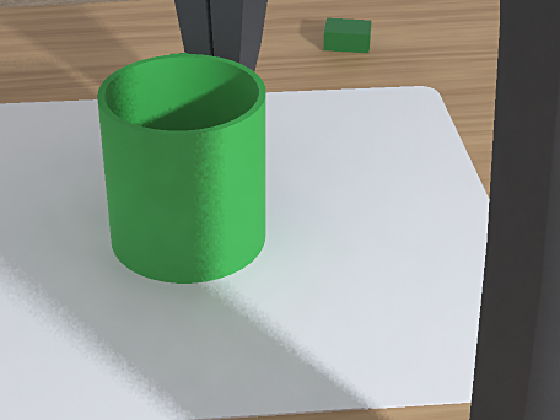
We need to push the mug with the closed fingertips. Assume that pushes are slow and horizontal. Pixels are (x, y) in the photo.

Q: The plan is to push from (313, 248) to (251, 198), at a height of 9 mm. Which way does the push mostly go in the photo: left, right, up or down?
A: left

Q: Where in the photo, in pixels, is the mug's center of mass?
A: (185, 171)

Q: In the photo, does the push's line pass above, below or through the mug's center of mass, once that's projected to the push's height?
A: Above it

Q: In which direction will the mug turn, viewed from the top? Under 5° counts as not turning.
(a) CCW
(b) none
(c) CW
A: a
